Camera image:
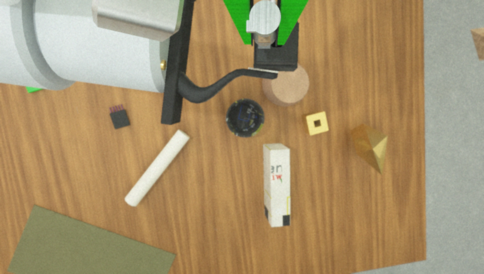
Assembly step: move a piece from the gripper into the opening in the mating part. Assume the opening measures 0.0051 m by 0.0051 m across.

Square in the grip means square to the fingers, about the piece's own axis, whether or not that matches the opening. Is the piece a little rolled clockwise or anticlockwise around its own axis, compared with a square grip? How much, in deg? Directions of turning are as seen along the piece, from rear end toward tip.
0°
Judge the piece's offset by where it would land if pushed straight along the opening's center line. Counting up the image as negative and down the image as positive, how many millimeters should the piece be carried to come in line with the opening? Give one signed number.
-1.0 mm
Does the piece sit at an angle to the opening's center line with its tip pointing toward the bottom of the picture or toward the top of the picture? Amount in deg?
0°
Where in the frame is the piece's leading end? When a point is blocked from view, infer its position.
(264, 43)
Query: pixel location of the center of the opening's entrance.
(276, 41)
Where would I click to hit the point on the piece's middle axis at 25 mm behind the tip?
(264, 33)
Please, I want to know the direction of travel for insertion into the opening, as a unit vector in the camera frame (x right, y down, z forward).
[0.07, -0.11, 0.99]
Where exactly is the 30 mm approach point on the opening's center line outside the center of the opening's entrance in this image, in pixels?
(279, 27)
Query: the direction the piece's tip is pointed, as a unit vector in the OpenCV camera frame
[0.06, -0.11, 0.99]
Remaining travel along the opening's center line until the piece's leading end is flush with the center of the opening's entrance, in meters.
Can't tell exactly from nearly end-on: about 0.0000 to 0.0150 m. A look from the side would settle it.
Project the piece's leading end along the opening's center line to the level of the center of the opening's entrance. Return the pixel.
(264, 43)
